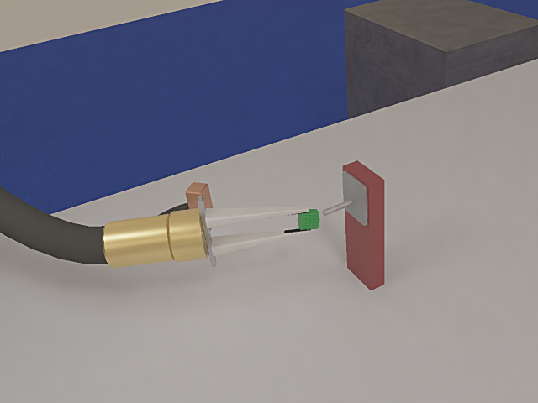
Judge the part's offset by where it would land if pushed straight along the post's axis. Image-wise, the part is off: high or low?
Low
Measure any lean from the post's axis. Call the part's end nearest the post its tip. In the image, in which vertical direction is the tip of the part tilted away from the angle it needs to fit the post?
Down
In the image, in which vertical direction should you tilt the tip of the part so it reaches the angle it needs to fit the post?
Up
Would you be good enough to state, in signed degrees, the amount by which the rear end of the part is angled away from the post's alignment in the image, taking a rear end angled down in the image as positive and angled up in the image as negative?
-17.8°
